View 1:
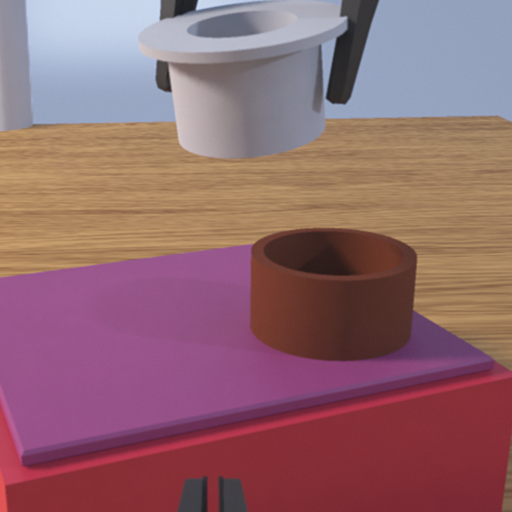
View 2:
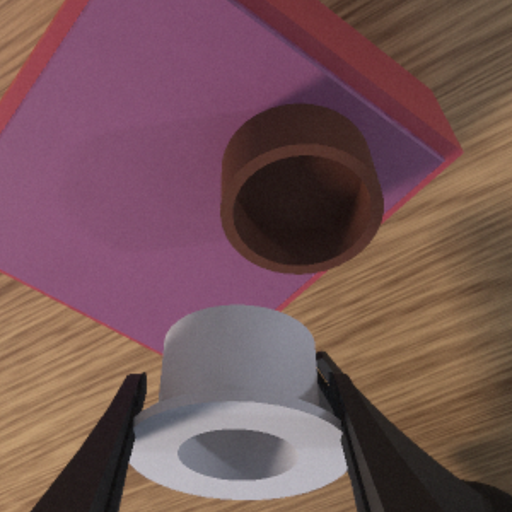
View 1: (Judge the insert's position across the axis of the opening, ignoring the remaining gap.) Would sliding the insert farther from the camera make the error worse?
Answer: No

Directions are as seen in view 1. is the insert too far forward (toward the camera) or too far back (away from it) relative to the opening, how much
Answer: too far forward, 6.3 mm

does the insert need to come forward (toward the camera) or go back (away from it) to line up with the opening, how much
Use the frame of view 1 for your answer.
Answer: back, 6.3 mm

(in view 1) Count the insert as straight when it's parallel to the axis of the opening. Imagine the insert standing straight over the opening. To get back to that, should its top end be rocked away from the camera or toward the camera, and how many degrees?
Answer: Away from the camera, 9 degrees.

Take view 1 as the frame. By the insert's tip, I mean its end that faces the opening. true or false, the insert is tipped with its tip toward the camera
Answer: false

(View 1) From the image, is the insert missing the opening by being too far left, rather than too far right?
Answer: Yes

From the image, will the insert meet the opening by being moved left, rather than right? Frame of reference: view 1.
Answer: No

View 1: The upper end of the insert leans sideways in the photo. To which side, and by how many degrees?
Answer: Left, 5°

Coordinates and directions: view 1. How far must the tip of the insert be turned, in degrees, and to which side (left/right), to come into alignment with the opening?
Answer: 5 degrees, left

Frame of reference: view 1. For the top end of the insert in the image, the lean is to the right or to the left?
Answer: left
